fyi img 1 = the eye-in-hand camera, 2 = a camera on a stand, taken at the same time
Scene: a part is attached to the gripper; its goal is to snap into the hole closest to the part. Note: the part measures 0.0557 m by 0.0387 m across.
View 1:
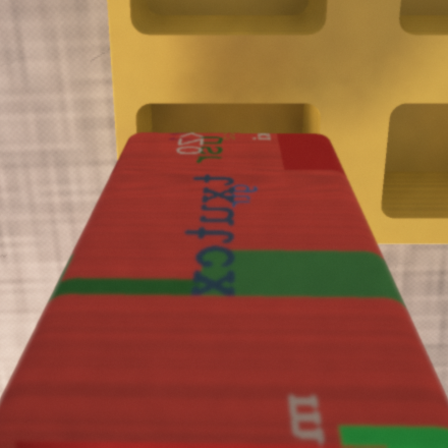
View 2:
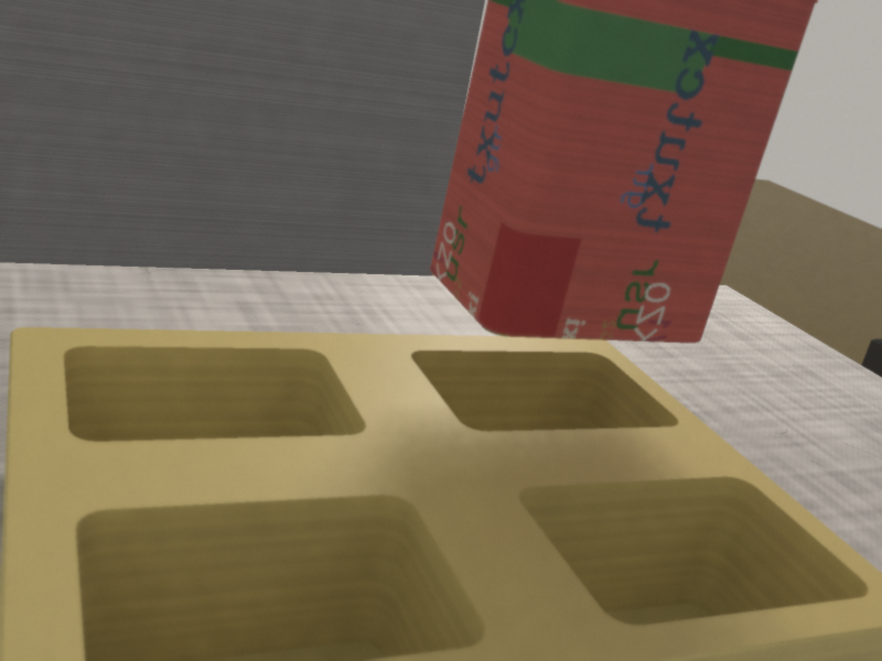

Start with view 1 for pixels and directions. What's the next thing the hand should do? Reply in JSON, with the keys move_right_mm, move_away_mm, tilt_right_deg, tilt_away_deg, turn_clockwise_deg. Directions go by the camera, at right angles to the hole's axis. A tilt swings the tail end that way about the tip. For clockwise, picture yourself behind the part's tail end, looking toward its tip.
{"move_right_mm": 0.0, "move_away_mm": -0.2, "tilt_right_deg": 1, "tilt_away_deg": 1, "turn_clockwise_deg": 0}
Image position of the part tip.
(228, 197)
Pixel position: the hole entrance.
(228, 162)
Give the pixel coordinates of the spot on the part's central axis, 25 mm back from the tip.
(227, 250)
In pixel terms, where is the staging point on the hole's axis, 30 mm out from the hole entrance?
(228, 213)
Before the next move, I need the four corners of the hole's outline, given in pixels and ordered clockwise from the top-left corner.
(135, 103), (321, 103), (314, 218), (141, 218)
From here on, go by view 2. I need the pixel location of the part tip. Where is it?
(563, 304)
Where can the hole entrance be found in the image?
(542, 387)
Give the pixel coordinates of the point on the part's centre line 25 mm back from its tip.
(591, 201)
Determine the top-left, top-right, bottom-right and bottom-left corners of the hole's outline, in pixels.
(405, 349), (601, 352), (686, 426), (467, 432)
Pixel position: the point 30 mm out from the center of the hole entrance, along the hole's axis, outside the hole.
(572, 270)
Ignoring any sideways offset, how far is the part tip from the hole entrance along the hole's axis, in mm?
21.6 mm
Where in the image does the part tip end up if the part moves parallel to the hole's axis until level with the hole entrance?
(542, 386)
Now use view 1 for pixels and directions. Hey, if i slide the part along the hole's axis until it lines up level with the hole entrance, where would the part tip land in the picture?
(228, 163)
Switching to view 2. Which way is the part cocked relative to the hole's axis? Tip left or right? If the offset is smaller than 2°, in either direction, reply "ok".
ok
